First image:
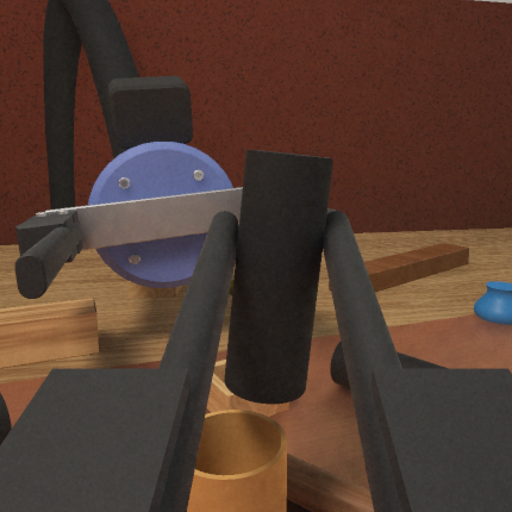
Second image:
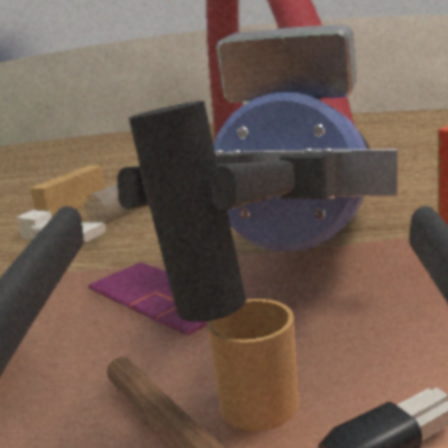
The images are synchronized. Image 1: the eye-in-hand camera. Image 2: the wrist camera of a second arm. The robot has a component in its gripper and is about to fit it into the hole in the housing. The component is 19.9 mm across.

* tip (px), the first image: [265, 382]
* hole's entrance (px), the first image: [230, 440]
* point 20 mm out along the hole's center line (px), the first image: [229, 356]
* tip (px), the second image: [211, 304]
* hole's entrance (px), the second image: [250, 319]
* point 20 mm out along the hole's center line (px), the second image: [243, 257]
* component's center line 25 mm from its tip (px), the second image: [191, 220]
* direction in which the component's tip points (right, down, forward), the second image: [0.19, 0.94, 0.27]
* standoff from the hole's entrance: 9.2 mm
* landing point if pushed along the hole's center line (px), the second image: [215, 332]
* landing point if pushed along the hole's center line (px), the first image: [265, 417]
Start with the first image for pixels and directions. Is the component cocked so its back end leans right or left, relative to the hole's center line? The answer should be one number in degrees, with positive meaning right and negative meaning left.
+6
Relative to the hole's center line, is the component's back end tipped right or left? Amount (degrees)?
6° right
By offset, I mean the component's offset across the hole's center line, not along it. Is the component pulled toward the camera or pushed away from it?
pushed
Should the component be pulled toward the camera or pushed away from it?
pulled
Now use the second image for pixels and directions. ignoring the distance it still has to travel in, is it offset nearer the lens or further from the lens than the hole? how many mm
nearer the lens, 5.6 mm
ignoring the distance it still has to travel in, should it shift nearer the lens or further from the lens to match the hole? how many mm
further from the lens, 5.6 mm
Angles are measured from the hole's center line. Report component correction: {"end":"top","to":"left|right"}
{"end":"top","to":"right"}
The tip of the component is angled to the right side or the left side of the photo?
It is angled to the right side.
